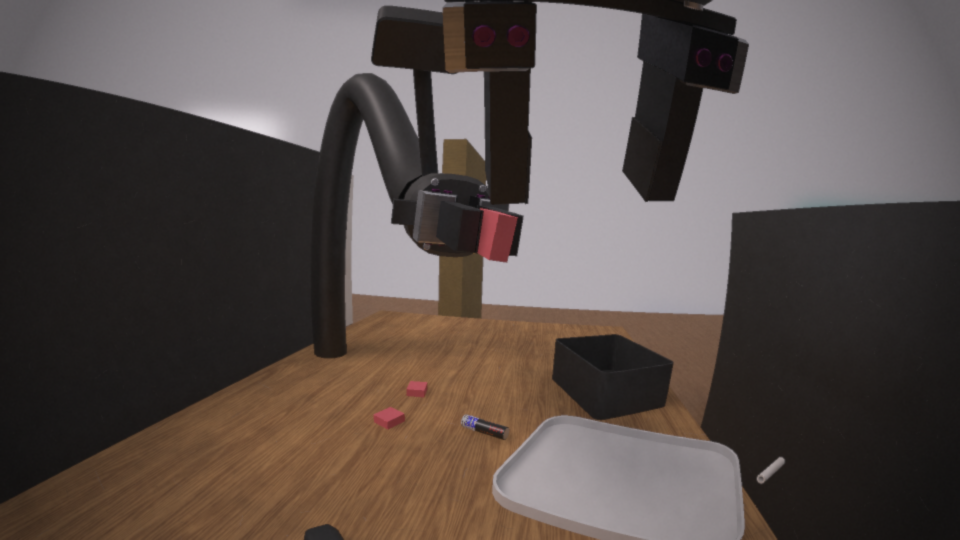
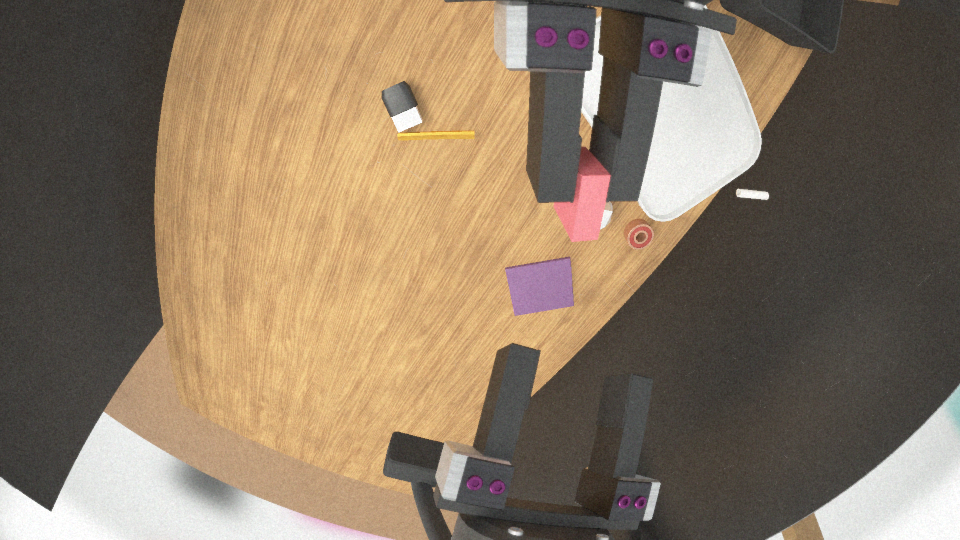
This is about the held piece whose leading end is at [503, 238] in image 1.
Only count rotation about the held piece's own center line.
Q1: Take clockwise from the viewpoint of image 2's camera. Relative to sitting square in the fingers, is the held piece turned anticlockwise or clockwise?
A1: Anticlockwise

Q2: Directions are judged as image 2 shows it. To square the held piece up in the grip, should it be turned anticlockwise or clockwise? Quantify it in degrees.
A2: Clockwise, 4.0°
